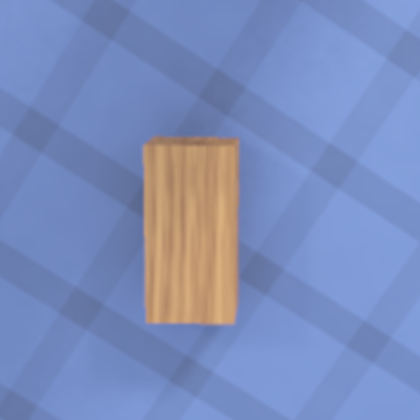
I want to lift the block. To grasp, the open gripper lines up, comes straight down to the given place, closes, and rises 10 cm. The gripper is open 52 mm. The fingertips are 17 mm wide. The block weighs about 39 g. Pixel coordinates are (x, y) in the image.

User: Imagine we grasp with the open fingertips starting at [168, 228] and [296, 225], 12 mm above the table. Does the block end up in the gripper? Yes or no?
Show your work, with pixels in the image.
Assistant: Way in: a finger hits the block at [164, 253].
Answer: No
